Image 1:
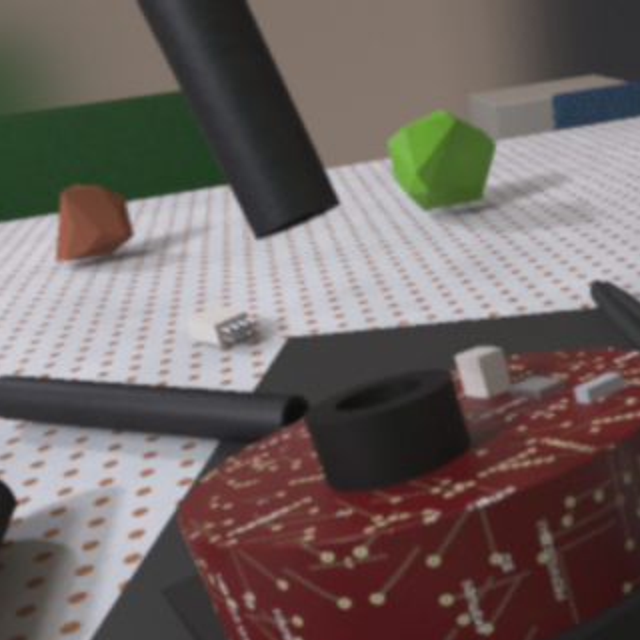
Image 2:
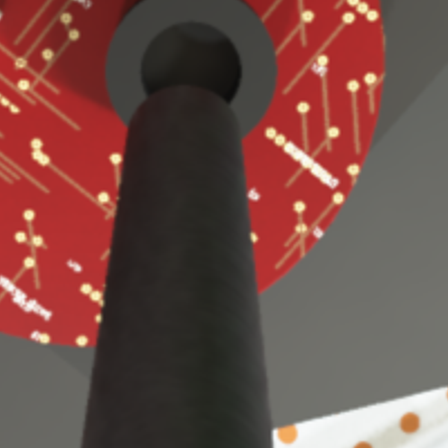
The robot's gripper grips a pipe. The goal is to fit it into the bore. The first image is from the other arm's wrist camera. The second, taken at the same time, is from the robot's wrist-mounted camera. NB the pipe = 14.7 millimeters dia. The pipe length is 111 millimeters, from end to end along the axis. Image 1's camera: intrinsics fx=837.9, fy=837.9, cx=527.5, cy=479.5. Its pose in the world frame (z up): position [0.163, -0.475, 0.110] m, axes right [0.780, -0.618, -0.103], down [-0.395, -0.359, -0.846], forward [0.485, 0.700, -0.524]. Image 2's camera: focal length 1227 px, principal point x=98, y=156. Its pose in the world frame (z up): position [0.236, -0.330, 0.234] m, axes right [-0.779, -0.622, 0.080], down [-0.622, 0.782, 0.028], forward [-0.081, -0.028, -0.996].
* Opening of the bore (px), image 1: x=377, y=394
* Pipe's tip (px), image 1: x=298, y=221
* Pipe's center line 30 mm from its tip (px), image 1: x=205, y=28
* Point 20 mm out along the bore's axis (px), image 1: x=339, y=278
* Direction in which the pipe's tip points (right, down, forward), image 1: [0.39, 0.88, 0.29]
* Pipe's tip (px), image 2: x=183, y=140
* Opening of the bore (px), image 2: x=191, y=72
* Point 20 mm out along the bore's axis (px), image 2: x=191, y=93
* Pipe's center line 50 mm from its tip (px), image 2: x=179, y=334
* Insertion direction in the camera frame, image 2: [0.07, -0.21, 0.98]
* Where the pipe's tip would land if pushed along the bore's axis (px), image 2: x=183, y=101
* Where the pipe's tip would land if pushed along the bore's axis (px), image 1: x=357, y=397

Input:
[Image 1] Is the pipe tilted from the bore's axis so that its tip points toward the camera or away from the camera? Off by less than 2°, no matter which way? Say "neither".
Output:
Toward

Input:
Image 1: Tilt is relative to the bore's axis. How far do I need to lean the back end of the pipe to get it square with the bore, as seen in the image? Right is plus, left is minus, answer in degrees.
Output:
7.8°

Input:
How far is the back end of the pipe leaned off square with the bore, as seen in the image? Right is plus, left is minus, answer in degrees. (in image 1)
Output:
-7.8°

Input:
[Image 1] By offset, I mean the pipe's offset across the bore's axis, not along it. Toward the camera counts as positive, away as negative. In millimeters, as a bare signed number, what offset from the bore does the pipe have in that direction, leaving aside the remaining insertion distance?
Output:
-3

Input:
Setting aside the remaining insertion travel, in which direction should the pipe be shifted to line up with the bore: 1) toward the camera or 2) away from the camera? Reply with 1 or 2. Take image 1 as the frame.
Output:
1

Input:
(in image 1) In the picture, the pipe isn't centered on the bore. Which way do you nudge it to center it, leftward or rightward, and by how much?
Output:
Rightward, 3 mm

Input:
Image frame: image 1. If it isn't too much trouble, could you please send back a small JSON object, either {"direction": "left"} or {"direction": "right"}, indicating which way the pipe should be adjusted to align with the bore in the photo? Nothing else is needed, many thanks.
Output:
{"direction": "right"}

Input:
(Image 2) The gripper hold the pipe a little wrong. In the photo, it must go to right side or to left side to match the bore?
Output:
Right side

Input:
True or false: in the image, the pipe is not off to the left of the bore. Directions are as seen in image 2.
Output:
False
